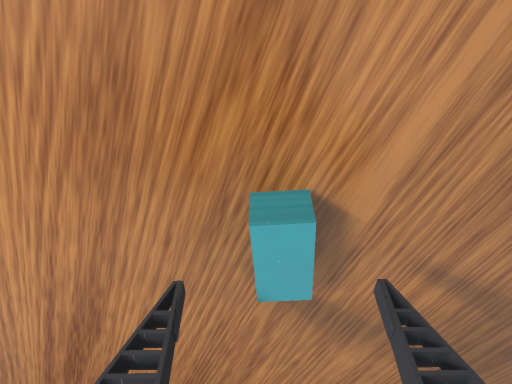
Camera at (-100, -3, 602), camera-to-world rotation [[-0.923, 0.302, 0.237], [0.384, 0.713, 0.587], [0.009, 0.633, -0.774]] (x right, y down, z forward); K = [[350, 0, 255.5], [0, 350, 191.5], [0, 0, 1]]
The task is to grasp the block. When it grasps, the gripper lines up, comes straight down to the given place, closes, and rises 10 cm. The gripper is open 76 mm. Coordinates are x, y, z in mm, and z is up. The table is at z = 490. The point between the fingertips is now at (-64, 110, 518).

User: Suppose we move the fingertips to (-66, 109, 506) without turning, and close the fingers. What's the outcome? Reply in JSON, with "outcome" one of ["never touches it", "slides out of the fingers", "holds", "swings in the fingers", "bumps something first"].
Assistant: {"outcome": "holds"}

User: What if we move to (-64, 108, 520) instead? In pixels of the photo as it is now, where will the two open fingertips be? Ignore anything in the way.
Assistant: (182, 289) and (375, 287)

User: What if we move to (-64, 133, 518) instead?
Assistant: (211, 315) and (384, 314)

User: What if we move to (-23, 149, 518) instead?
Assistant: (152, 351) and (306, 349)

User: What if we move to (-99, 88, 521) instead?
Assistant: (242, 233) and (472, 232)
